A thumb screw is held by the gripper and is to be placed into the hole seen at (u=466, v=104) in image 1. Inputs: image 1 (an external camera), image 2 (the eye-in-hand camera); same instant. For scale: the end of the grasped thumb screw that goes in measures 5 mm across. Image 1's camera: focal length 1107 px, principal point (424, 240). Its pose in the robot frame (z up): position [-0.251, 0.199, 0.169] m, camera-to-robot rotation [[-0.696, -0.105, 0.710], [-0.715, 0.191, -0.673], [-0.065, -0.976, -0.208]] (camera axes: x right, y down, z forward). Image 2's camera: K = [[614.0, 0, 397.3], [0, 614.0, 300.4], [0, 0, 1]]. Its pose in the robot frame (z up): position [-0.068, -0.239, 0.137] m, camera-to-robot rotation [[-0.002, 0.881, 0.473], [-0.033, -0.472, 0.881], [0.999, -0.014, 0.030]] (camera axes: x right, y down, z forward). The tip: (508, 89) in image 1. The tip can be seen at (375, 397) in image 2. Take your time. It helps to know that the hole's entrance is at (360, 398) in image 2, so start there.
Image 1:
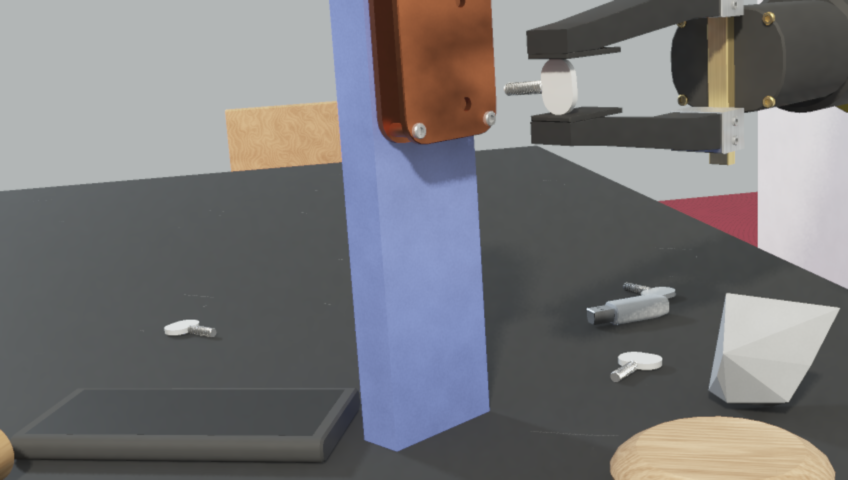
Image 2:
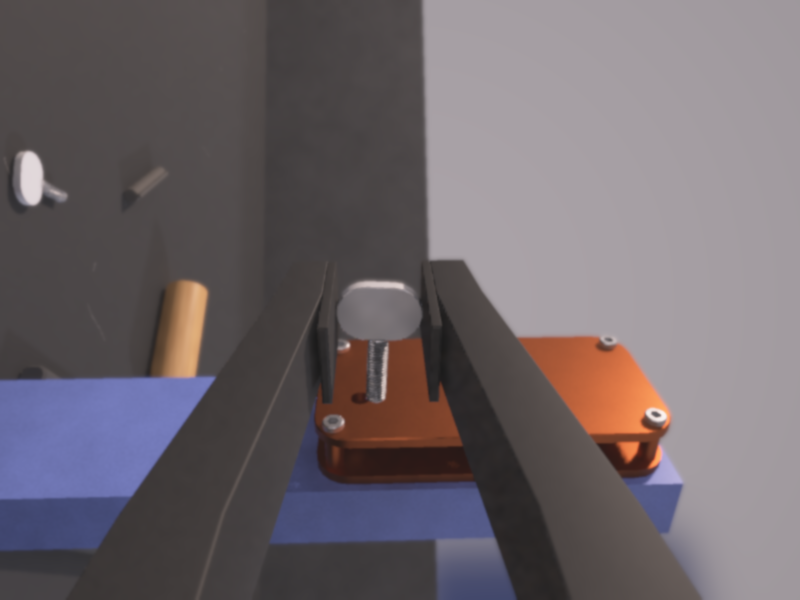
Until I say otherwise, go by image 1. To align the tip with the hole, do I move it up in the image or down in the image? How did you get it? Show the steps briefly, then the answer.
Tip at (508, 89), hole at (466, 104)
Gap along the axis ≈ 9.9 mm
Pushed straight in, it lands at (488, 89)
Its miss has a component of 15.5 px up in the image
Scale that way ≈ 2.67 px/mm
Offset = 15.5 / 2.67 = 5.8 mm
Answer: down
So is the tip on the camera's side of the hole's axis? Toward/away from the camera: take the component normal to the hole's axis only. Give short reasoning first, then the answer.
Image 1: tip at (508, 89), hole at (466, 104)
Image 2: tip at (375, 397), hole at (360, 398)
Let g be the gap along the axis, d the offset away from image 1's camera, and s the offset downward in image 1
s ≈ -5.8 mm
In image 1 it looks 15.5 mm out along the axis: 0.72 g + 0.69 d + 0.01 s = 15.5
In image 2 it looks 0.1 mm out along the axis: 0.8 g - 0.6 d + 0.09 s = 0.1
Solving: g = 9.9 mm, d = 12.2 mm
Answer: no
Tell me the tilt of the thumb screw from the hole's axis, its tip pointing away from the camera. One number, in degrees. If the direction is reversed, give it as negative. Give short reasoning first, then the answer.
If it were straight, the thumb screw would be seen about 48° from end-on
It's seen about 48° from end-on
Its rear end leans 48 - 48 = 0°
Answer: 0
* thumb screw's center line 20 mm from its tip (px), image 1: (549, 86)
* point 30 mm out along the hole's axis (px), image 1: (527, 105)
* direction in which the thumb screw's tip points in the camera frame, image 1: [-0.69, -0.05, 0.73]
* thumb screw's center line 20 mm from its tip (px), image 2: (378, 329)
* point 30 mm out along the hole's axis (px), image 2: (357, 303)
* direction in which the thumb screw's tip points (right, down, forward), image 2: [-0.06, 0.88, 0.46]
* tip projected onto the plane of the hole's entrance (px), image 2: (376, 427)
